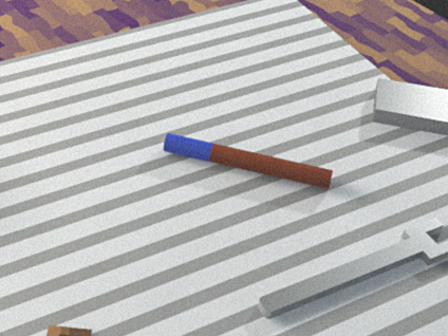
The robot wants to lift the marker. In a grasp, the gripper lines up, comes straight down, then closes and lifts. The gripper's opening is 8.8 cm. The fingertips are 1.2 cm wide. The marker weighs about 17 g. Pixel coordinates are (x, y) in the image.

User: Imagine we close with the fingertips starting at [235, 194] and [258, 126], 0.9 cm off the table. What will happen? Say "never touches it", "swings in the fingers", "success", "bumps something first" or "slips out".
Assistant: success
